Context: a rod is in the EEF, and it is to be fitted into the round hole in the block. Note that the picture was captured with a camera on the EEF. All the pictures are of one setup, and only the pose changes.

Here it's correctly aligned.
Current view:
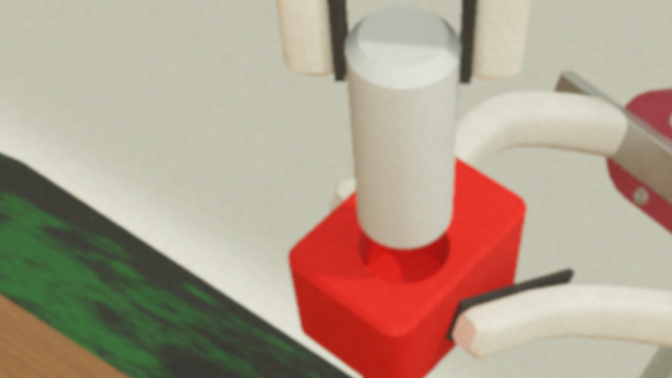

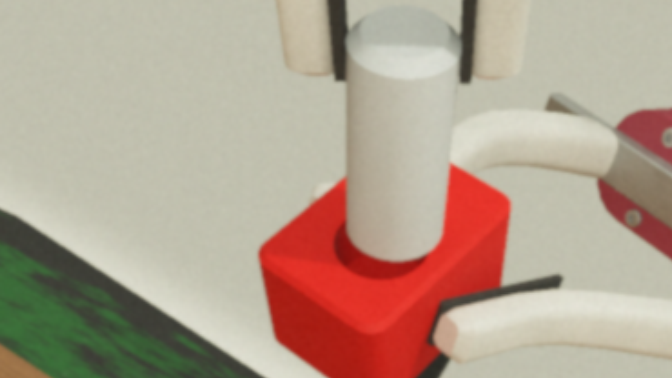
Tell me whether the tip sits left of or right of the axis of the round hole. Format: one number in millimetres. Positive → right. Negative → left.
+2
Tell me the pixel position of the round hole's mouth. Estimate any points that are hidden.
[382, 242]
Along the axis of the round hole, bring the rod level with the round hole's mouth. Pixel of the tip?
[394, 236]

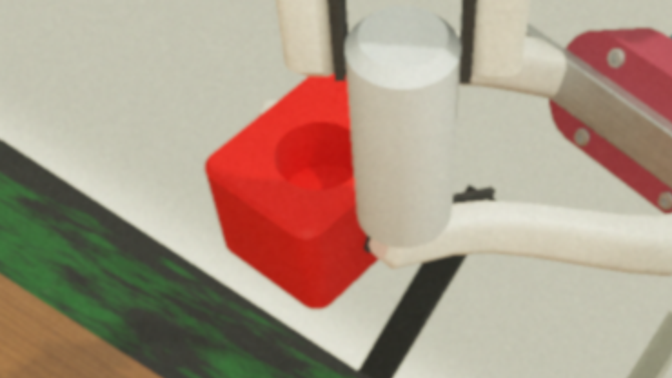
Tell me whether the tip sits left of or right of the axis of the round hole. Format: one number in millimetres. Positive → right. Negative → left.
+15
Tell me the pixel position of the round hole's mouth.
[319, 155]
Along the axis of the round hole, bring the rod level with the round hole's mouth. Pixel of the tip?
[404, 226]
